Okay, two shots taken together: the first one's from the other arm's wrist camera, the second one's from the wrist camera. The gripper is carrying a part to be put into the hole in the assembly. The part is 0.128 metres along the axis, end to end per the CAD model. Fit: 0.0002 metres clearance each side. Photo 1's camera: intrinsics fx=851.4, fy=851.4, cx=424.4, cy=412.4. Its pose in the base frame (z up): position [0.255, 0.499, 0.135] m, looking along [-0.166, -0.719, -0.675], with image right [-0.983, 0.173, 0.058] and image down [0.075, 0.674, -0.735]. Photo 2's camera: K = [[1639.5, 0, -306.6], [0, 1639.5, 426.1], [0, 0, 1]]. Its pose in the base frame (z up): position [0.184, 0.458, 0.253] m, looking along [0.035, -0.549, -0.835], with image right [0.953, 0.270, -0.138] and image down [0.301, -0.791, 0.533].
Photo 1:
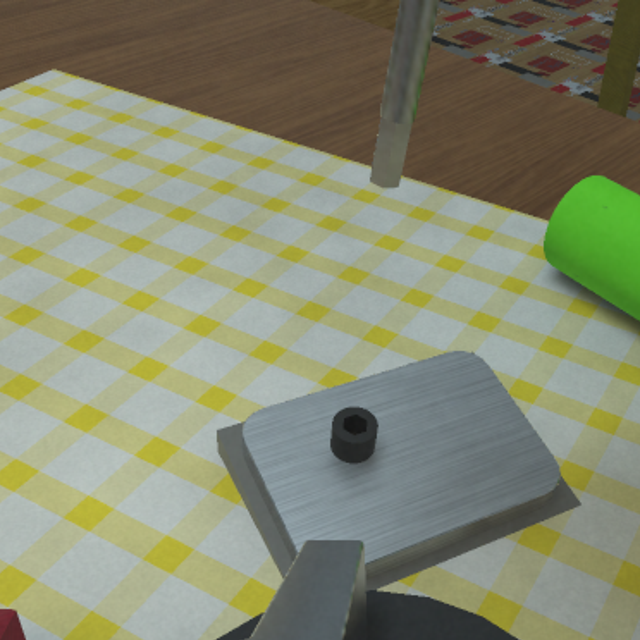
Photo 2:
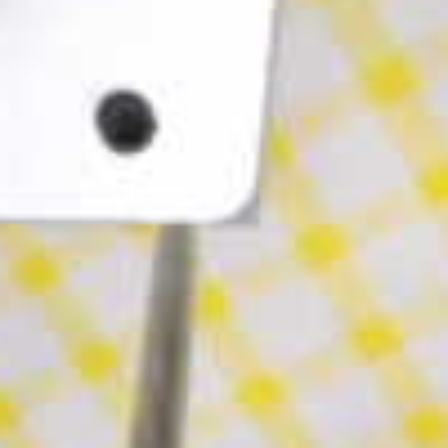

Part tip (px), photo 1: (384, 182)
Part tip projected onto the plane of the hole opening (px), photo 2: (129, 128)
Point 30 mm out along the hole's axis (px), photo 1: (368, 317)

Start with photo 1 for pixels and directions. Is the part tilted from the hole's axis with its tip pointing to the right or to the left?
Left
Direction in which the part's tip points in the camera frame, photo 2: [0.28, -0.48, 0.83]
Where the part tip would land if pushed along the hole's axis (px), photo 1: (354, 424)
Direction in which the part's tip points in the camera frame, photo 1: [-0.21, 0.74, 0.64]
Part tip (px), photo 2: (178, 236)

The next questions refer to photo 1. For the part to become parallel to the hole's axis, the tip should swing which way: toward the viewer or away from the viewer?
Away

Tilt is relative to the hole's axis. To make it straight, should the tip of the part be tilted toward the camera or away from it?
The tip should be tilted 10° away from the camera.
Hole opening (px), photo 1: (355, 424)
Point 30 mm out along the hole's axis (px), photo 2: (150, 176)
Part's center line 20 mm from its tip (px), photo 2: (171, 308)
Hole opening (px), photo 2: (128, 127)

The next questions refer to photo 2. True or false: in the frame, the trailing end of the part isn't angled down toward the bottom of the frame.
False

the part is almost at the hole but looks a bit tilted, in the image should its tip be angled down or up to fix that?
its tip should be angled down.
